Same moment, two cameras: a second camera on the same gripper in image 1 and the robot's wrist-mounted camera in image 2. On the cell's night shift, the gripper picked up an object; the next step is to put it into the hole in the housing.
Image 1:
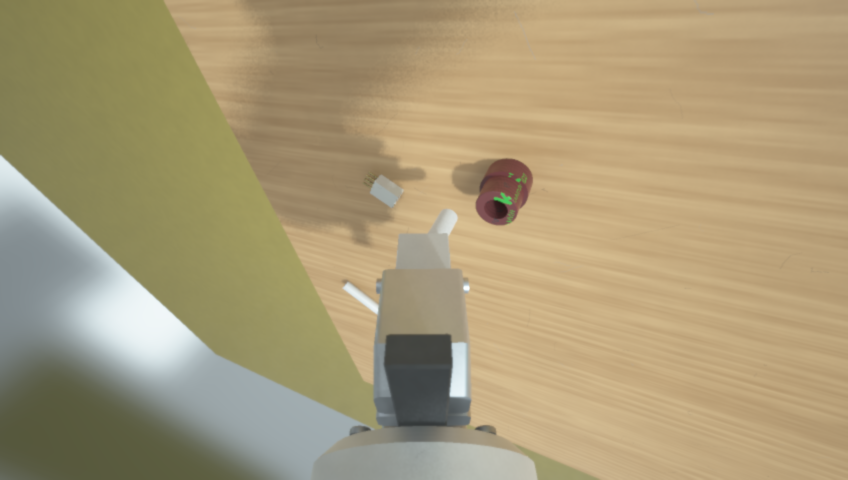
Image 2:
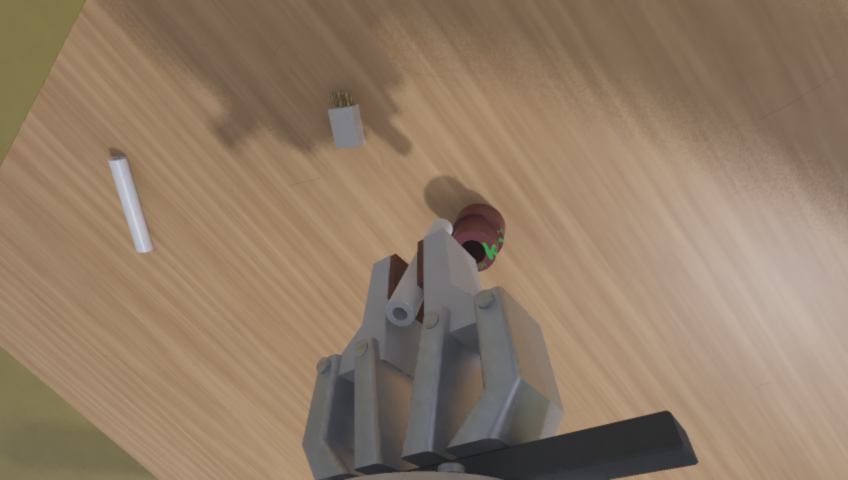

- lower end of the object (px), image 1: [448, 216]
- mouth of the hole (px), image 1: [495, 209]
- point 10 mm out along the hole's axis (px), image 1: [490, 223]
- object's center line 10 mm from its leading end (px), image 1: [440, 229]
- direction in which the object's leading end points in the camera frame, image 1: [0.40, -0.66, 0.63]
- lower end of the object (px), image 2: [441, 228]
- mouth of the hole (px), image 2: [472, 252]
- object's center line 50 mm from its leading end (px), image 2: [406, 300]
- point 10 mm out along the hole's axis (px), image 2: [469, 263]
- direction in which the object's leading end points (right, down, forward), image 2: [0.24, -0.44, 0.87]
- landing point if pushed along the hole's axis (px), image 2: [447, 216]
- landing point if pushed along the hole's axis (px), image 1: [457, 200]

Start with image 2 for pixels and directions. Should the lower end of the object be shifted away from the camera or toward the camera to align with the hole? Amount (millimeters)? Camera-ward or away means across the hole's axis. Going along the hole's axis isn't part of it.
away, 11.6 mm

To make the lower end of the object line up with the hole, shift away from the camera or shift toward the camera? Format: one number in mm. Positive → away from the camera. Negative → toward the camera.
11.6

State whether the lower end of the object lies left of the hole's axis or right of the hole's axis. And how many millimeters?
left, 15.1 mm

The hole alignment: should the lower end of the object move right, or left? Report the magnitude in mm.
right, 15.1 mm

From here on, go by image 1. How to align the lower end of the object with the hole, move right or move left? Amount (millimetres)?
right, 18.2 mm

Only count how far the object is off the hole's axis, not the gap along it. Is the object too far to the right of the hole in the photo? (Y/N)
N
